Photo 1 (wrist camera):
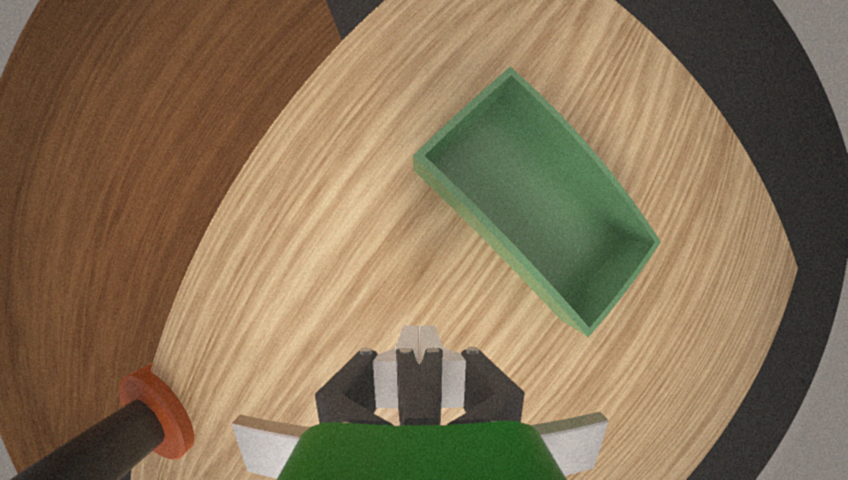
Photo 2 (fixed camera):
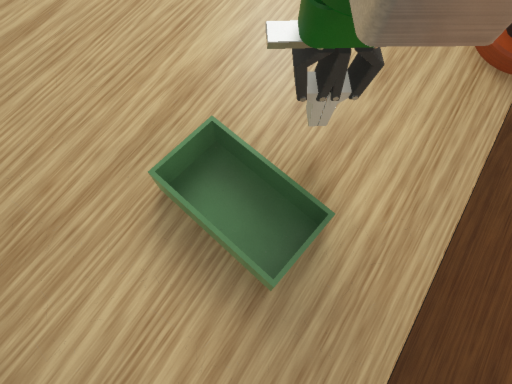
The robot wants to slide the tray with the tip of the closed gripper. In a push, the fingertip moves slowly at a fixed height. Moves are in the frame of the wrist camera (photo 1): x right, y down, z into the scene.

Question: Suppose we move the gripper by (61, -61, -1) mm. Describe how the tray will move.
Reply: It slides along with almost no turn.

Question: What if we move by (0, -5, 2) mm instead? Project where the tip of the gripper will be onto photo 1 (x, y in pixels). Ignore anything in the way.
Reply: (419, 334)

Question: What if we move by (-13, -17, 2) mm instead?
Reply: (394, 310)

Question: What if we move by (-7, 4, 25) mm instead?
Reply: (408, 337)

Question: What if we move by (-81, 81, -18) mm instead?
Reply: (283, 466)

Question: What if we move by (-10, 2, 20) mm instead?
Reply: (402, 336)
